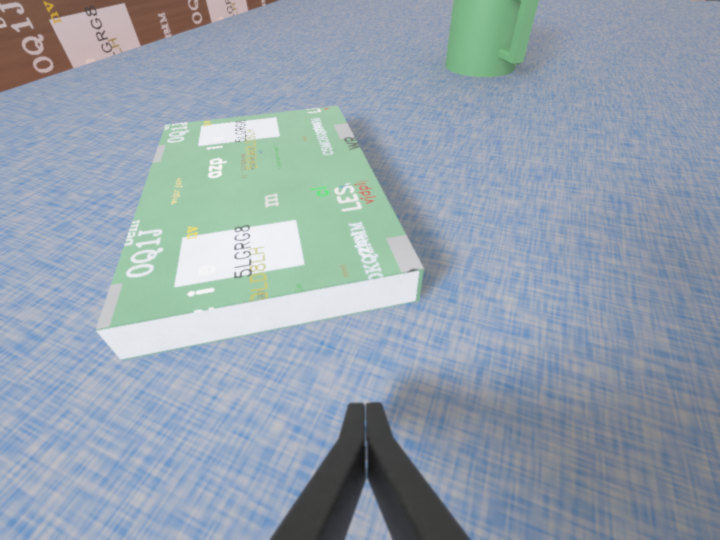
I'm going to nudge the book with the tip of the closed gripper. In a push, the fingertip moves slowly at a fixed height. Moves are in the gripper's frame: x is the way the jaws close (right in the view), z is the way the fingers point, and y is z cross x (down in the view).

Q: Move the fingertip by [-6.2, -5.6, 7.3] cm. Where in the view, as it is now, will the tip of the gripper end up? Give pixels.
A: [236, 243]

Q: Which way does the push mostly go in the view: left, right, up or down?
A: up

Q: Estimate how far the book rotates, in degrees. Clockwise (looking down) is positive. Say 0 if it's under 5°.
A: 11

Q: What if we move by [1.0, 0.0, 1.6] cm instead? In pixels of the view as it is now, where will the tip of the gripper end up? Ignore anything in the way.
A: [393, 398]
